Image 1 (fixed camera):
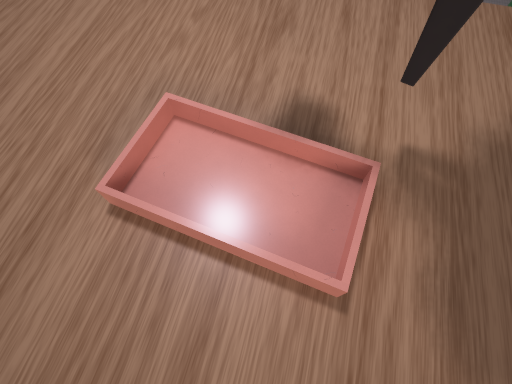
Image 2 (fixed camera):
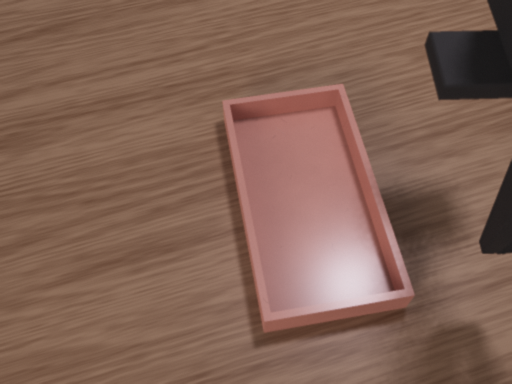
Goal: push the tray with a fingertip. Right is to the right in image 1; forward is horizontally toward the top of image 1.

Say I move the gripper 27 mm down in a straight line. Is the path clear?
Yes
